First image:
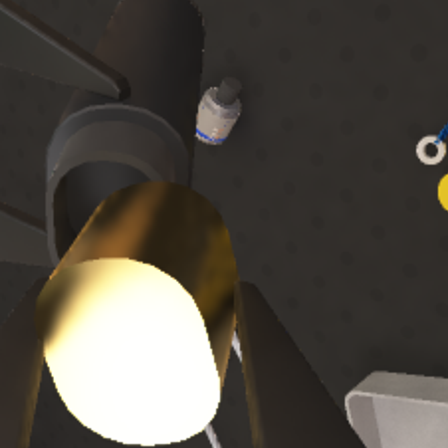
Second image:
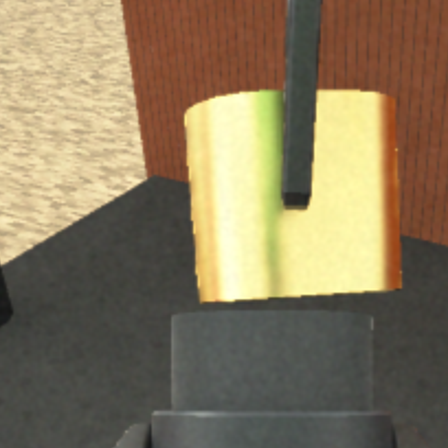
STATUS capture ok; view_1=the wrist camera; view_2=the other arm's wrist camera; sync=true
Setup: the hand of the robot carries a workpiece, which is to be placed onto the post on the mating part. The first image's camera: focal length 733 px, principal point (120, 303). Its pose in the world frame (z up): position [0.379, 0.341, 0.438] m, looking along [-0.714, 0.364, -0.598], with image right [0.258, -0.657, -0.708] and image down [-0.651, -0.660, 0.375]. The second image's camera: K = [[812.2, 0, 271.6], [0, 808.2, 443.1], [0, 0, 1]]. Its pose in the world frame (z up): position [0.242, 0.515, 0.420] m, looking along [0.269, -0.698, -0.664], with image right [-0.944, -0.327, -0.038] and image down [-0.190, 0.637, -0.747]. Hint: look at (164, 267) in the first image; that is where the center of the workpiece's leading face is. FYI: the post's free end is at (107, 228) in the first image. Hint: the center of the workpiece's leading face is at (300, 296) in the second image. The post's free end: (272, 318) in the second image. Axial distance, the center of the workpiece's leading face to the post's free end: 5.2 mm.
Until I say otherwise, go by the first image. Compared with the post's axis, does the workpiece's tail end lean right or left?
Left

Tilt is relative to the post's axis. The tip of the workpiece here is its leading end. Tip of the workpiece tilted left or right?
Right

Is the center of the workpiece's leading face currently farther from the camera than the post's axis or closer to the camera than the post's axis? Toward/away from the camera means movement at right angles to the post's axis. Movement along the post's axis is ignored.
Farther

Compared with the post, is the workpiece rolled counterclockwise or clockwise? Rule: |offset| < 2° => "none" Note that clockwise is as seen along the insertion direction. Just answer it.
Counterclockwise

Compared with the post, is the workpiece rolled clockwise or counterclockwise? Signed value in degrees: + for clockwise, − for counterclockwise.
-18

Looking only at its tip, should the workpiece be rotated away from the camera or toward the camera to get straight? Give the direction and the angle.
Toward the camera, 3°

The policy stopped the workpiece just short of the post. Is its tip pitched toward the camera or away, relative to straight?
Its tip is pitched away from the camera.

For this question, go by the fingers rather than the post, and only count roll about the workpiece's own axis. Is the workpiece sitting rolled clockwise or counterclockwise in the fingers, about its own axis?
Counterclockwise

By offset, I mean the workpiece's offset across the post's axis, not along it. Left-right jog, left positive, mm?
13 mm
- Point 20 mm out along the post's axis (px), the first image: (92, 282)
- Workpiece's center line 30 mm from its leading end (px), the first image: (129, 351)
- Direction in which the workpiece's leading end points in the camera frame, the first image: [0.24, -0.51, 0.83]
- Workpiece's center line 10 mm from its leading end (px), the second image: (297, 240)
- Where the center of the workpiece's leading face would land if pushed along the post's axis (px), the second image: (300, 325)
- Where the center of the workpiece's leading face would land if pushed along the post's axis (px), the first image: (166, 253)

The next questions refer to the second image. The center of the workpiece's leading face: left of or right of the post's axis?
Right

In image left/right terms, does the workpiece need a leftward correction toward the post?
Yes
